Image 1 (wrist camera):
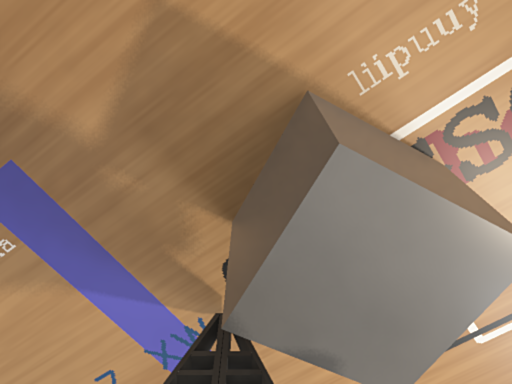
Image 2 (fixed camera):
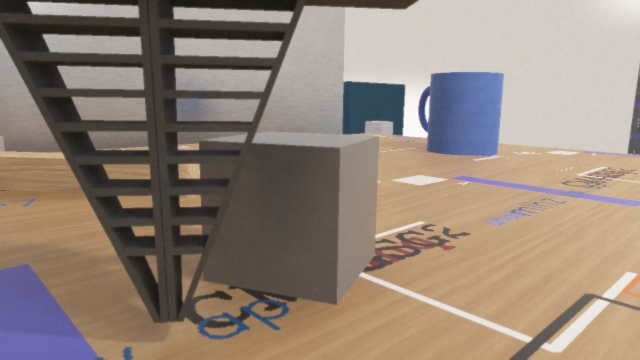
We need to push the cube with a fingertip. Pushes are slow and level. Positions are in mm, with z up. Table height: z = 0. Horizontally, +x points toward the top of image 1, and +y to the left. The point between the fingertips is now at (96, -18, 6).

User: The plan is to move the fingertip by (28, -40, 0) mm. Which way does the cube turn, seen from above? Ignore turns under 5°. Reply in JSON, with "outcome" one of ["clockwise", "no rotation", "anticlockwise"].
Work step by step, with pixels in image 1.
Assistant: The push goes from (226, 322) to (354, 250).
In image 1, it goes mostly right.
The center of mass is at (349, 232). Projected to the push's height, it's at (337, 202).
The push's line passes below the center of mass.
Pushing right, below the center of mass, turns it counterclockwise.
Answer: {"outcome": "anticlockwise"}
